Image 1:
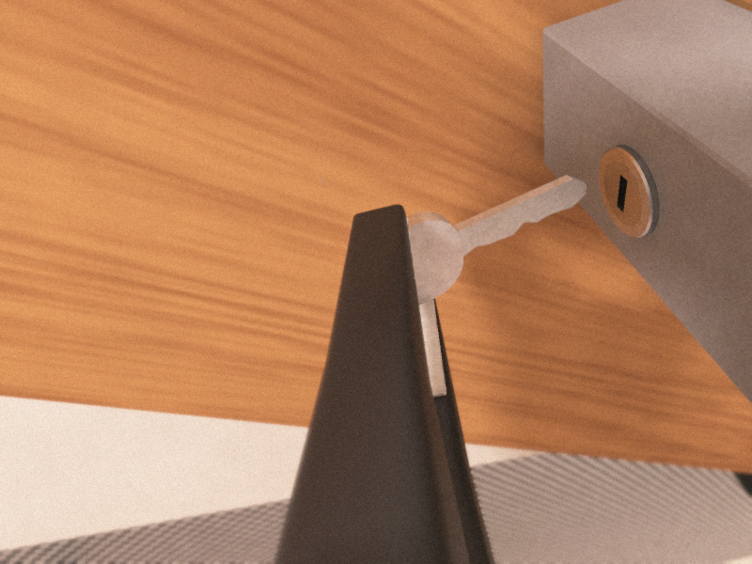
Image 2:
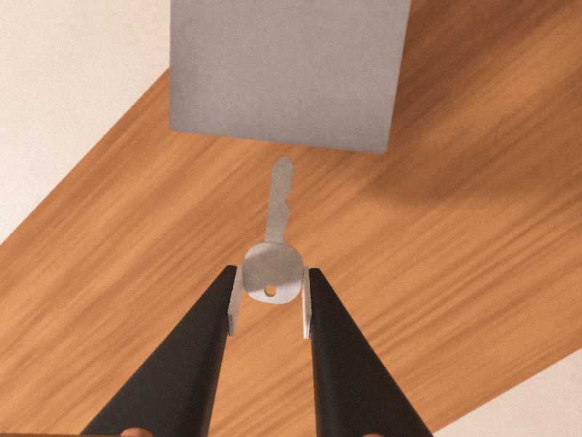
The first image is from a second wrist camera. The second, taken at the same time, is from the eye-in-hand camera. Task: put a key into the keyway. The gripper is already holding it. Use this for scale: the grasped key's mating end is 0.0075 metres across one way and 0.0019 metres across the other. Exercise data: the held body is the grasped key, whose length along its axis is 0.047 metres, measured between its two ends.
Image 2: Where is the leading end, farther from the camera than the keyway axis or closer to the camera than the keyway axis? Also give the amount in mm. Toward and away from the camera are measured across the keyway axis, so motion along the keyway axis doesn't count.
1.7 mm farther
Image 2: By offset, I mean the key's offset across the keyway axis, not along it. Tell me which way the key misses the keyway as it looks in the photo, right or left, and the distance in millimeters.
Left, 3.7 millimeters
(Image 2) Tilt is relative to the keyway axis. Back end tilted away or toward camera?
toward
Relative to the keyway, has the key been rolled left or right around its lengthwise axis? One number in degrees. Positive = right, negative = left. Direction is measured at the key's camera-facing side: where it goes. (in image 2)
-2
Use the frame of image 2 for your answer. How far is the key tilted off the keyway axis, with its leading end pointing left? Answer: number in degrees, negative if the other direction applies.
-1
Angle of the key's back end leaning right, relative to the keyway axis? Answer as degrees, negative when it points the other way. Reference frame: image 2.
-1
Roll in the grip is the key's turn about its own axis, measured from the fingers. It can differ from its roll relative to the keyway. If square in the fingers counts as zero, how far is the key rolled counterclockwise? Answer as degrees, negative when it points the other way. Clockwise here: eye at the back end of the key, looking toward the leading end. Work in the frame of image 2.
7
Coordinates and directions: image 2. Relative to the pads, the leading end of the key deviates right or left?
right
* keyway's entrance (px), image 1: (622, 193)
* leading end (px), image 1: (583, 186)
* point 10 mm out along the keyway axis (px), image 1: (573, 210)
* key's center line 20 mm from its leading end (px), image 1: (491, 228)
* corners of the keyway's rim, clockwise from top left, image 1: (620, 174), (627, 180), (623, 212), (617, 206)
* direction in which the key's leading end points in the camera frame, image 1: [0.91, -0.41, 0.08]
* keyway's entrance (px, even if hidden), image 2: (300, 134)
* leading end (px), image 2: (286, 157)
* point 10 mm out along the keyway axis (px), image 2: (297, 167)
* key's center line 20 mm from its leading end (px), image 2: (278, 220)
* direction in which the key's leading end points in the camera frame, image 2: [0.12, -0.99, -0.12]
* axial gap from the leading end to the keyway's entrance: 7.5 mm
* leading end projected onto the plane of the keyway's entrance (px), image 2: (288, 132)
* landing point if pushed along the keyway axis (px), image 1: (620, 174)
